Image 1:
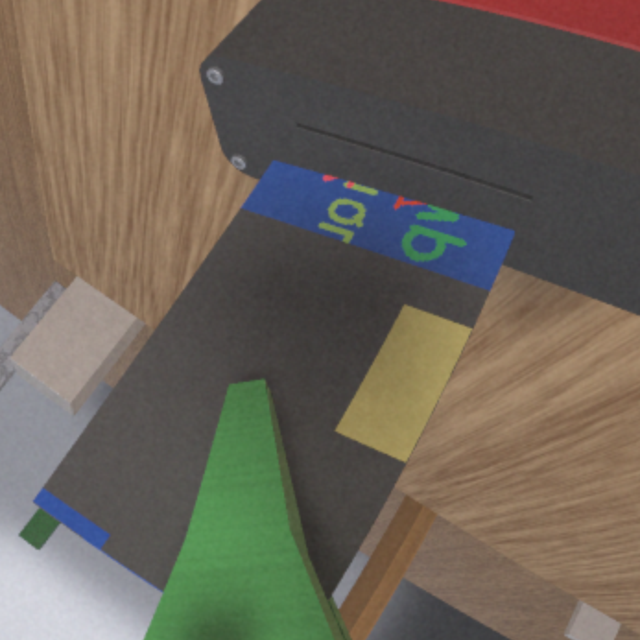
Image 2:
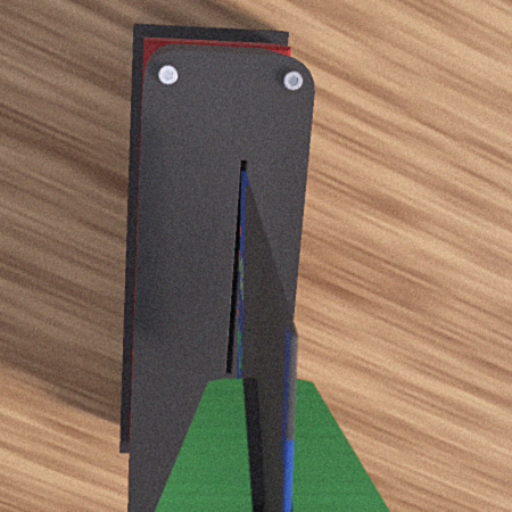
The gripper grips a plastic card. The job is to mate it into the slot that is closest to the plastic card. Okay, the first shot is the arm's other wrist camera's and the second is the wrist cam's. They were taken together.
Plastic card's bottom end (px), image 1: (387, 193)
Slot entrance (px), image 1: (408, 159)
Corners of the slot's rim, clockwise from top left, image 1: (299, 124), (527, 195), (526, 199), (300, 128)
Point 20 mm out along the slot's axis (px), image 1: (367, 227)
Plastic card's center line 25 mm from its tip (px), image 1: (331, 291)
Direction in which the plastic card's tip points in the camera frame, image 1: [0.54, -0.74, 0.39]
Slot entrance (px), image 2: (235, 270)
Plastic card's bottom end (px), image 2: (240, 286)
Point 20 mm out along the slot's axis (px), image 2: (245, 301)
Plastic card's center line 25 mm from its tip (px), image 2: (248, 331)
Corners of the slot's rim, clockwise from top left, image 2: (240, 165), (246, 165), (231, 369), (226, 369)
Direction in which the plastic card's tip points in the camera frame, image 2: [0.01, -0.25, 0.97]
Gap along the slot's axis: 10.4 mm
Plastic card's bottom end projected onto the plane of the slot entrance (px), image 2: (236, 270)
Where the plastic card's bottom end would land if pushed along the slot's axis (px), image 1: (408, 159)
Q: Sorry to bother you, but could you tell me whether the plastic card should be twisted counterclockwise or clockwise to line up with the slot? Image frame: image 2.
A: Clockwise
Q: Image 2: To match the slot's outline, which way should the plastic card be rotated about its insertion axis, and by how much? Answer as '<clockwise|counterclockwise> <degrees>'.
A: clockwise 2.8
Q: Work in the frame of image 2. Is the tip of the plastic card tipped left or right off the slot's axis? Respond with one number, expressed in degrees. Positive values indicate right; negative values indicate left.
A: 2.9
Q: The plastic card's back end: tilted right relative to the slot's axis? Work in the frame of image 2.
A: No
